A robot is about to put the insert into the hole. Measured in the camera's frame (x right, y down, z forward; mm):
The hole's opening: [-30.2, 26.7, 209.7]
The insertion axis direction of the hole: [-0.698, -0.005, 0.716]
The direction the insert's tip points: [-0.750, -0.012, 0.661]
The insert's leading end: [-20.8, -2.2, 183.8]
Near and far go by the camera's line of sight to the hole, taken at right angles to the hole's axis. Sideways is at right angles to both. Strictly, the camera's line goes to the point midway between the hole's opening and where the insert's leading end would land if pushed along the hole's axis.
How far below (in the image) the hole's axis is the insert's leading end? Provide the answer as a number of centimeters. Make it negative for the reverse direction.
-2.8

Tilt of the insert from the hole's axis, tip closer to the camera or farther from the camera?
Closer

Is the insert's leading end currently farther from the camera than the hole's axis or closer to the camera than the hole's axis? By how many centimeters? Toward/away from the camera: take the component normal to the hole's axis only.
Closer, 1.4 cm
